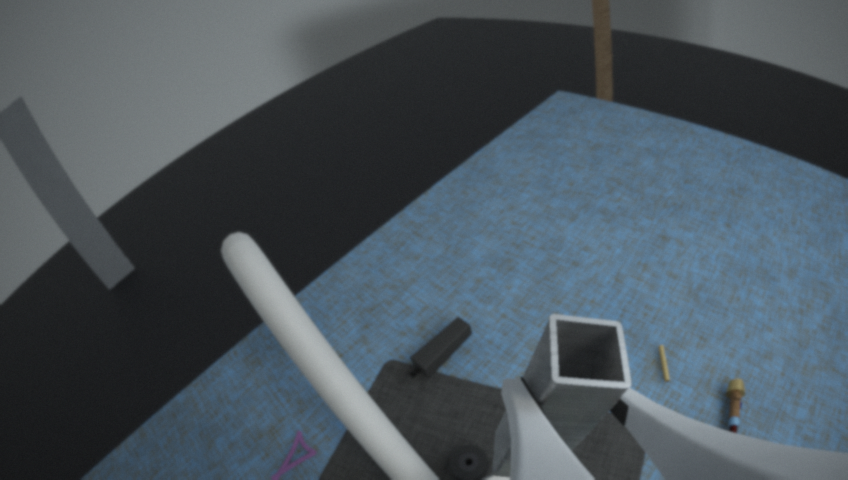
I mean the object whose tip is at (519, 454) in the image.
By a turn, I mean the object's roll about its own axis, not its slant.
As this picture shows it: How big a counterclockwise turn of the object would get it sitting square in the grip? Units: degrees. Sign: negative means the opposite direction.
+8
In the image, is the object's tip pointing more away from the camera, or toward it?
away
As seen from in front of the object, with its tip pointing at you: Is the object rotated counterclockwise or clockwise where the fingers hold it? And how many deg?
counterclockwise, 8°
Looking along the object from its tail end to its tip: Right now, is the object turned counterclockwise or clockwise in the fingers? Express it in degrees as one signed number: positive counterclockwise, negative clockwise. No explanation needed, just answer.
-8
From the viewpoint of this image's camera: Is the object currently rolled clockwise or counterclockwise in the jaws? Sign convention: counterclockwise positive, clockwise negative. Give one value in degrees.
-8
